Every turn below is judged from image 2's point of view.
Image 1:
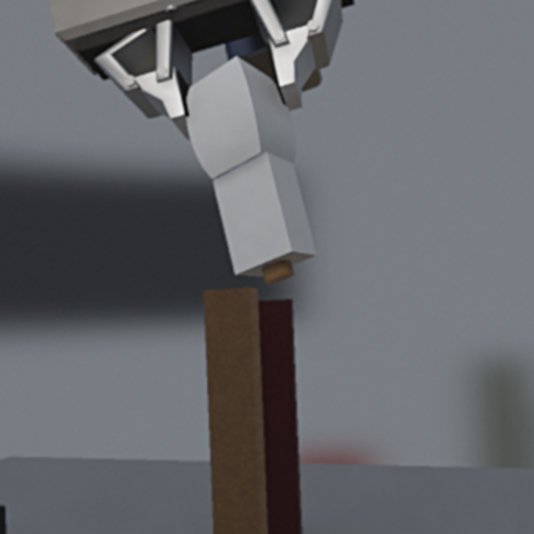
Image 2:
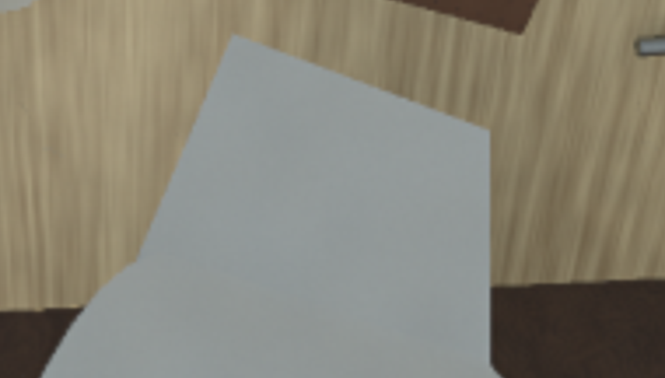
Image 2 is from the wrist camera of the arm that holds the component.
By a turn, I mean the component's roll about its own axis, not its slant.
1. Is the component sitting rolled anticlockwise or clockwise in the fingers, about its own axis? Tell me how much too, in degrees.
clockwise, 23.9°
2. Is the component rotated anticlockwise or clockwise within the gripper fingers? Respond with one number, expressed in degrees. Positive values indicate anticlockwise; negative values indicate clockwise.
-23.9
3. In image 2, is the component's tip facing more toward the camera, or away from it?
away
